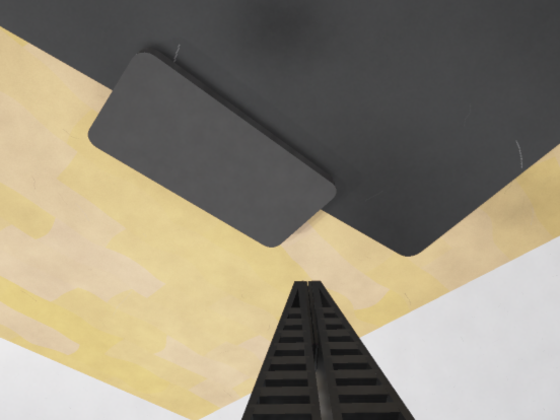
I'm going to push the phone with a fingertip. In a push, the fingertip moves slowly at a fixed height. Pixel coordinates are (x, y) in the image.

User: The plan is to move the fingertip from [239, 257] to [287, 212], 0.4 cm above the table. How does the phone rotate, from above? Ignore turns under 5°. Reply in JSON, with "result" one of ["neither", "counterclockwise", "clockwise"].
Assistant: {"result": "counterclockwise"}
